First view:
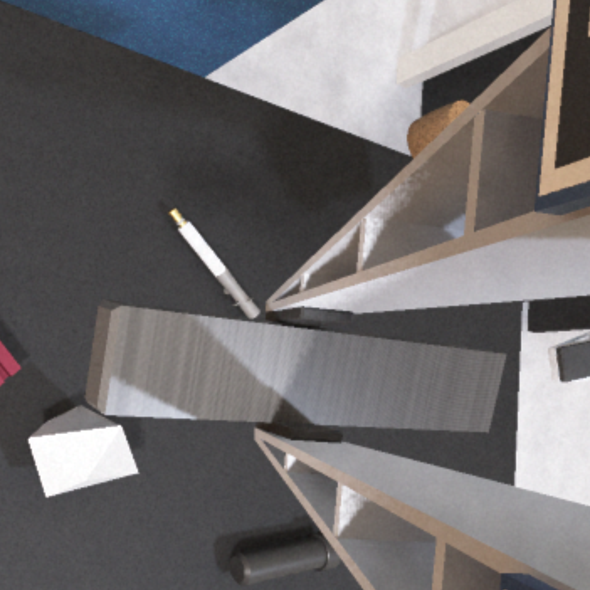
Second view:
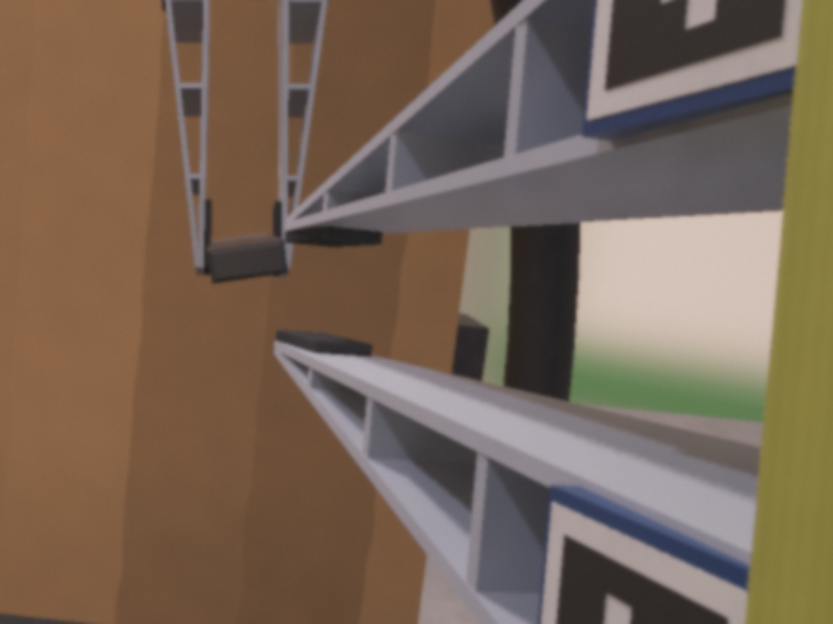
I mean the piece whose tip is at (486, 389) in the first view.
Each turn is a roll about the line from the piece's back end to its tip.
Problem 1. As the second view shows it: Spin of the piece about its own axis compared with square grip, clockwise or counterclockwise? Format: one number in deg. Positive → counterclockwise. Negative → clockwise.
+9
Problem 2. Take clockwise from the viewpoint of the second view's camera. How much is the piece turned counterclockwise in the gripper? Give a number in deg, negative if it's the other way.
+9
